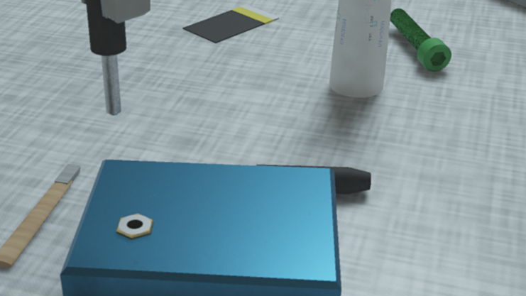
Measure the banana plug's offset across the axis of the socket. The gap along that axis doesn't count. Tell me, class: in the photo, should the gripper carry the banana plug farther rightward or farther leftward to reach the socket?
It should carry it farther rightward.
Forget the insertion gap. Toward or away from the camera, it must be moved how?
Toward the camera
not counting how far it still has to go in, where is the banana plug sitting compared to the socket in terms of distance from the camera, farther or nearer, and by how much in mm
farther, 9.5 mm
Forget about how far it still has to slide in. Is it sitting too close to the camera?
No
